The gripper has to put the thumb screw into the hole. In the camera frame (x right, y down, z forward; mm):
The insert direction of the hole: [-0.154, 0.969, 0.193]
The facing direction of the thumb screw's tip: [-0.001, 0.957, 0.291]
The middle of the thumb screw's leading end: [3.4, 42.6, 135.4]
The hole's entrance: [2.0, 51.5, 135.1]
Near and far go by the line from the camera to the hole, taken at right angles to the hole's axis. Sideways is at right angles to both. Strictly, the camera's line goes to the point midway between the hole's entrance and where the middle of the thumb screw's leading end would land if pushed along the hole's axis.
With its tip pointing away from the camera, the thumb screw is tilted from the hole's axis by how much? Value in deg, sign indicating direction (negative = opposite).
6.6
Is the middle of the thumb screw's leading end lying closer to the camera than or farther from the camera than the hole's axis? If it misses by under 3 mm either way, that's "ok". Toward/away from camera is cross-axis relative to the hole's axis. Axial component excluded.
ok
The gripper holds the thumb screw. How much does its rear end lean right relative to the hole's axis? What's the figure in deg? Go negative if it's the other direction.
-8.1
